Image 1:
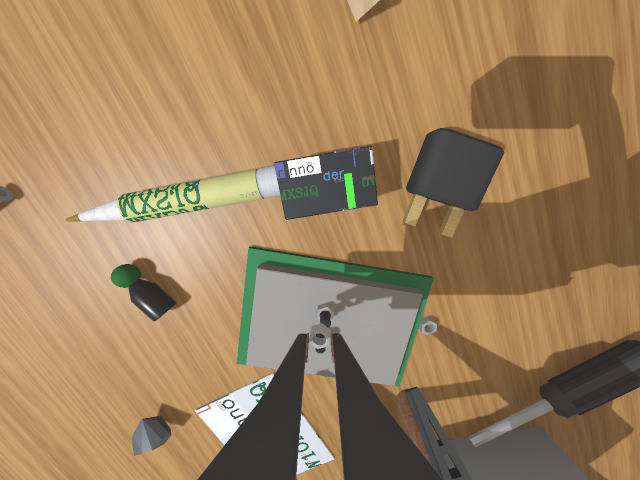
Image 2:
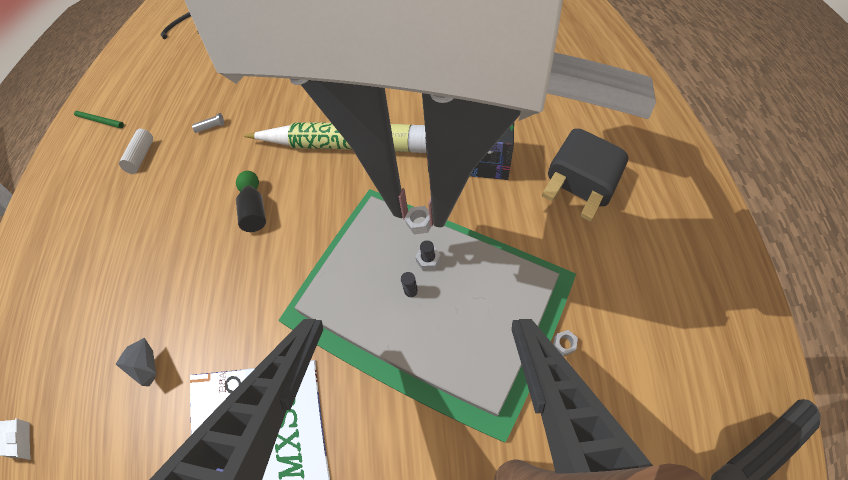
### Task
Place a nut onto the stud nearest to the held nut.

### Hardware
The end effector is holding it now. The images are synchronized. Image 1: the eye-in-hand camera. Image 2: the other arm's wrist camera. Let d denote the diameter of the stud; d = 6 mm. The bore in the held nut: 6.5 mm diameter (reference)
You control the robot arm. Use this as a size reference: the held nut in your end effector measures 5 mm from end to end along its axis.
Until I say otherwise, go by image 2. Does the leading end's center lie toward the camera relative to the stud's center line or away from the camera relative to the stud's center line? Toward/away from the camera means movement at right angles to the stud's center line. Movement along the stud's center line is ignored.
Away
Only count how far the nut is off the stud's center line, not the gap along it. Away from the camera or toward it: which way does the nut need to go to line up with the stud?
toward
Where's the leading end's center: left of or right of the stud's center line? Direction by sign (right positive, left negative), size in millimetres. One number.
-1
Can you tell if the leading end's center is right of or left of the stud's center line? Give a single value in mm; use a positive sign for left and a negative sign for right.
1
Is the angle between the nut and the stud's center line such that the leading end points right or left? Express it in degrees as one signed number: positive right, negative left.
6.8
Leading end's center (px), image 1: [320, 332]
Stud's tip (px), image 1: [325, 324]
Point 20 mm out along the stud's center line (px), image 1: [326, 350]
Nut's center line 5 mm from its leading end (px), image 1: [319, 339]
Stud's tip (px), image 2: [426, 246]
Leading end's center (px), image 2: [420, 223]
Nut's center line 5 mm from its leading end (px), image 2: [418, 216]
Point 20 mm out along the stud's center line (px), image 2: [423, 219]
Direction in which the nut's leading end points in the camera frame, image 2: [0.18, 0.52, 0.84]
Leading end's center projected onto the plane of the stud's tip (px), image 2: [422, 238]
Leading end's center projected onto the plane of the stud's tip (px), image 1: [320, 319]
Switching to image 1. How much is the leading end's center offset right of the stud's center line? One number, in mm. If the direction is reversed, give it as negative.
-3
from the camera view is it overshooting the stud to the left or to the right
to the left
